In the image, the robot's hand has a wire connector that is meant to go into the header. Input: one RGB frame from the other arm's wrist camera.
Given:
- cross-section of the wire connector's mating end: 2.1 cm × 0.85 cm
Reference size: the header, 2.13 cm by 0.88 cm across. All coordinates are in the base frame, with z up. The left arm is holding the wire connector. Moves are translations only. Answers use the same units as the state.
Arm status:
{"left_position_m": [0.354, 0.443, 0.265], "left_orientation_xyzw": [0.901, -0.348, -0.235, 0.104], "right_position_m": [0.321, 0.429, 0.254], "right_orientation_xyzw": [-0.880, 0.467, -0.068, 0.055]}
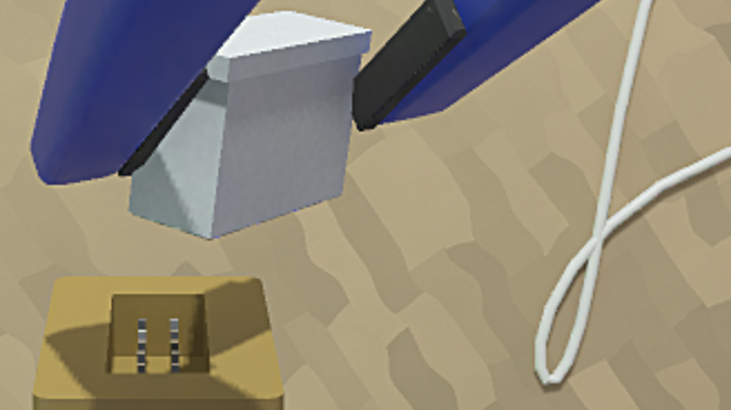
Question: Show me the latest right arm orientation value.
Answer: [-0.880, 0.467, -0.068, 0.055]
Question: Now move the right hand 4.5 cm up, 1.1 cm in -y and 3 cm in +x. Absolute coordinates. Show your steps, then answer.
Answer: Now at [0.321, 0.429, 0.254]
Move by [0.030, -0.011, 0.045]
x: 0.321 + 0.030 = 0.351
y: 0.429 - 0.011 = 0.418
z: 0.254 + 0.045 = 0.299
Final answer: [0.351, 0.418, 0.299]
